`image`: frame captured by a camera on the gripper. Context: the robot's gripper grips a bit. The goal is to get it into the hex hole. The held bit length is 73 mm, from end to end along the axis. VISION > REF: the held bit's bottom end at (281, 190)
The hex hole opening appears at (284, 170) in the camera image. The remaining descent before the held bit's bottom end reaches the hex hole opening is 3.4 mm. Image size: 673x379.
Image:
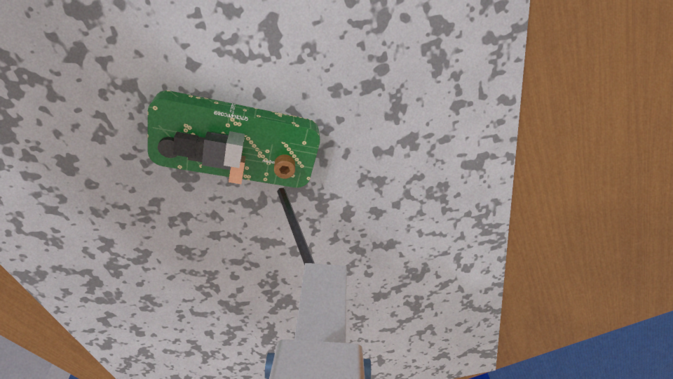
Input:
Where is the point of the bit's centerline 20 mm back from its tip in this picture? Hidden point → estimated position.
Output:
(294, 225)
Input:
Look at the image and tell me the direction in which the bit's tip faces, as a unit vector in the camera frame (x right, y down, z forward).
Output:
[-0.34, -0.61, 0.71]
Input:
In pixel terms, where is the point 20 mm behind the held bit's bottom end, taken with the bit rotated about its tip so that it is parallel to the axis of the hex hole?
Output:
(280, 224)
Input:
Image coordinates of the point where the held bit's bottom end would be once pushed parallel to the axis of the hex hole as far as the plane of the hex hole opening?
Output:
(281, 185)
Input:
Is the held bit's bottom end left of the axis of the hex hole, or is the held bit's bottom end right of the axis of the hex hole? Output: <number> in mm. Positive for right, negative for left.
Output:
-1
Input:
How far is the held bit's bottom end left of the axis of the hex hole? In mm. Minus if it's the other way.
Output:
+1
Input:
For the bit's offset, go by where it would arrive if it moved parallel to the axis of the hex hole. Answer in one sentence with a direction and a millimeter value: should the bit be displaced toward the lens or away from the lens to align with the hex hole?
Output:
It should be displaced 7 mm toward the lens.
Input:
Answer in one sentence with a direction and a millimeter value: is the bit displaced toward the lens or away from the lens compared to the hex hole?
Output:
It is displaced 7 mm away from the lens.
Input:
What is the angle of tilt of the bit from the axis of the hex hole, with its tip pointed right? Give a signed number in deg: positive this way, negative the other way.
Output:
-15
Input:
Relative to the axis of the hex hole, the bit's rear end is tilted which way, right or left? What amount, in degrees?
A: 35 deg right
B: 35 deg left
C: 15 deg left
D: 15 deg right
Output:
D
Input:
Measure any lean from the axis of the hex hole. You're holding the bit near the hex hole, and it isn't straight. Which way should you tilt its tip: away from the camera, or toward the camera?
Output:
away
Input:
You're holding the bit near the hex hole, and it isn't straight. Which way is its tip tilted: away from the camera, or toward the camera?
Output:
toward
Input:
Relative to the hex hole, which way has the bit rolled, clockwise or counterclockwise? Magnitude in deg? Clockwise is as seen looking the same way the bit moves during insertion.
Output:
Hard to tell from this view: probably between 16 deg clockwise and 16 deg counterclockwise. I'd look again from closer, or from another side.
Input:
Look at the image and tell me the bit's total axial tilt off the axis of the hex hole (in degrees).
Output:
15 deg
